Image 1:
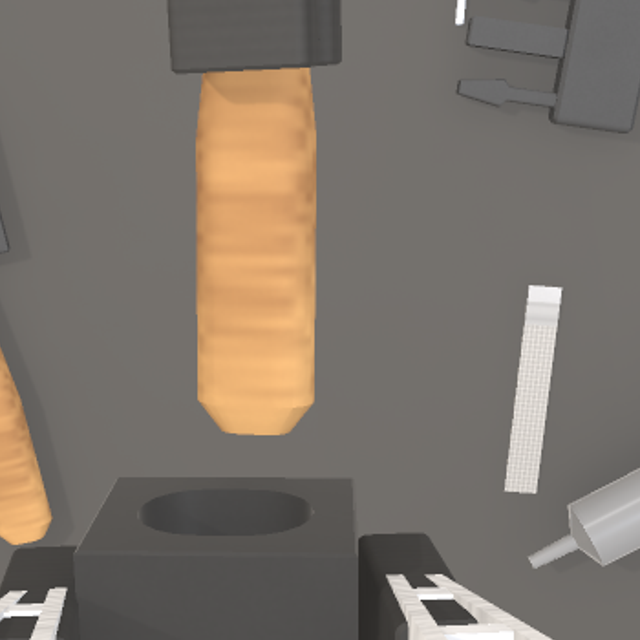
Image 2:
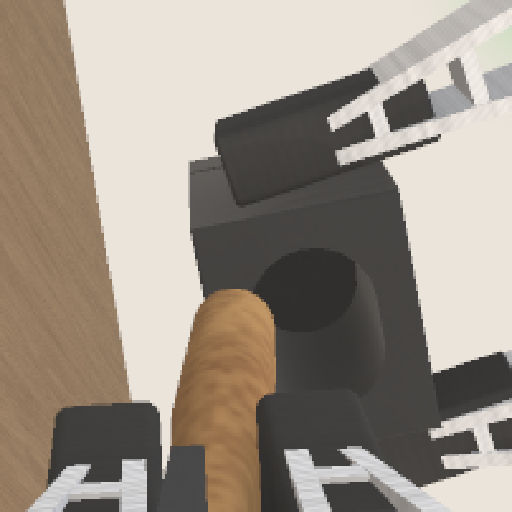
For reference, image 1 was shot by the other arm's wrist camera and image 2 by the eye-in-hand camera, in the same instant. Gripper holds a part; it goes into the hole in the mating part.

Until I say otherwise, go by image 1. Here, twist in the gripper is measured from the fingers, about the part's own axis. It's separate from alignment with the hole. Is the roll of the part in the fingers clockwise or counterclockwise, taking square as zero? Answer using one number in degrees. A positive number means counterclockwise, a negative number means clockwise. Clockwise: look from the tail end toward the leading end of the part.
0
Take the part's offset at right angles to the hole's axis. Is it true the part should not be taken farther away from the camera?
Yes
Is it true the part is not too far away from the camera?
No
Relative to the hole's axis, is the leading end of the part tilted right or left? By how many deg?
left, 1°
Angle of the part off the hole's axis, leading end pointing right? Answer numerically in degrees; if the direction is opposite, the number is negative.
-1
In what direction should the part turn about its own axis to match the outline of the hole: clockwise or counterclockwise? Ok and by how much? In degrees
counterclockwise, 9°
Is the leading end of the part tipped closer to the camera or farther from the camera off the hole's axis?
closer
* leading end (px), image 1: (255, 429)
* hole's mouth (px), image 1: (225, 511)
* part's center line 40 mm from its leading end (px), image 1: (256, 118)
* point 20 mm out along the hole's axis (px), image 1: (221, 354)
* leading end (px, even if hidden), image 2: (235, 340)
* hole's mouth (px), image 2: (318, 331)
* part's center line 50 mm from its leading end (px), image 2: (214, 500)
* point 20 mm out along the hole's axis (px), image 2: (331, 381)
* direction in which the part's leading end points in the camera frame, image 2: [0.04, -0.19, 0.98]
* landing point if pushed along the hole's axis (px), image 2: (234, 323)
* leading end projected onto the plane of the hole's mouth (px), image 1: (256, 484)
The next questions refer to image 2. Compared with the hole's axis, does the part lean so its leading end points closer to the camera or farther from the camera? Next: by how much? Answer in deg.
farther, 1°
